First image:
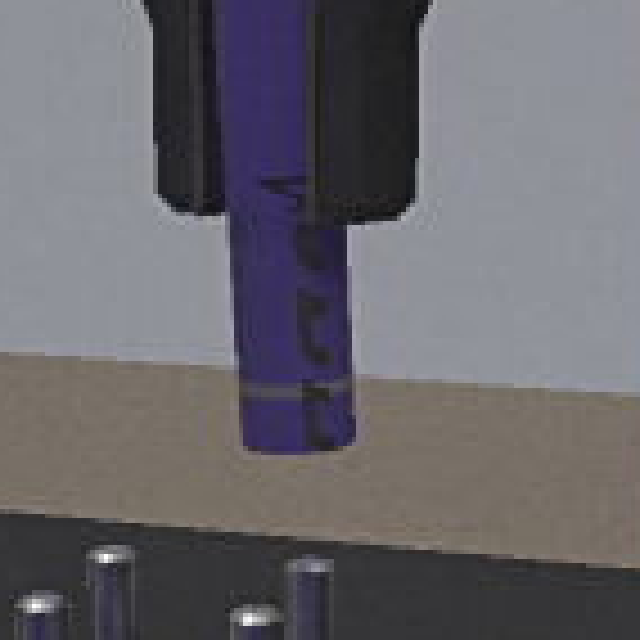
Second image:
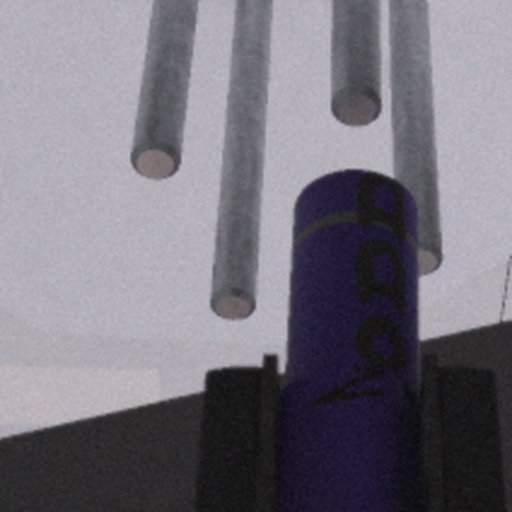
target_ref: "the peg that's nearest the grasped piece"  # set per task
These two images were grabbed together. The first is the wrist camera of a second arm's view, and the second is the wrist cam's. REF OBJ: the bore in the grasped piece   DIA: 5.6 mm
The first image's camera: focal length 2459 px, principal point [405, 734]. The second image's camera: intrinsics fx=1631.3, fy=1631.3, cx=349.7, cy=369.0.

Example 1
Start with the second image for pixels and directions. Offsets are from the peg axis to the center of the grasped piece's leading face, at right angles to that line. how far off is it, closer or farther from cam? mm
farther, 2.2 mm

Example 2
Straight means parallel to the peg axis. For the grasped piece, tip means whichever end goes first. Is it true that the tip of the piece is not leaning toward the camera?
No
